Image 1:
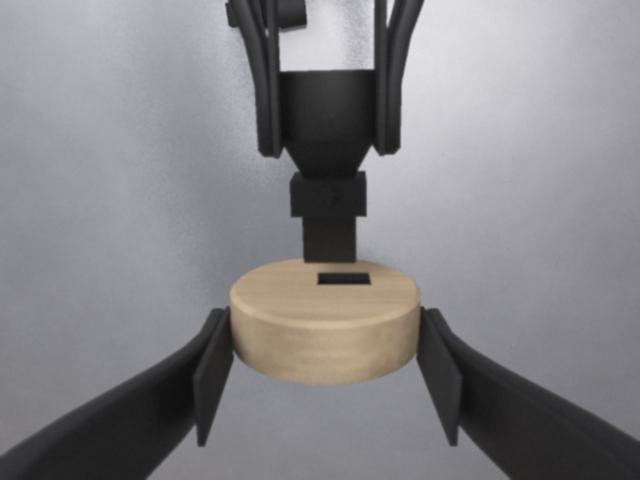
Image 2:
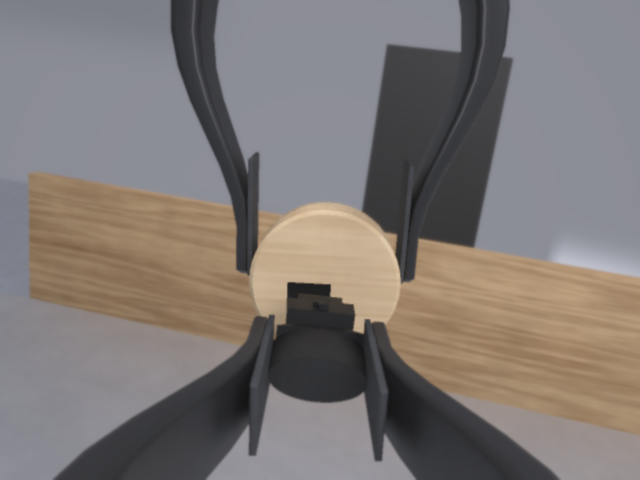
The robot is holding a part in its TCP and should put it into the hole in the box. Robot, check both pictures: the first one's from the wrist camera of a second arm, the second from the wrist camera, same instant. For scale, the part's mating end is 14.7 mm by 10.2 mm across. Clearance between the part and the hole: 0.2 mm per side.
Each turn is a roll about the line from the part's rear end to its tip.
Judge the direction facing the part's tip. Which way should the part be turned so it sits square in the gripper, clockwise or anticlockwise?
Clockwise
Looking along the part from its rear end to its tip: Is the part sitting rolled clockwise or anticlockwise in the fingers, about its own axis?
Clockwise
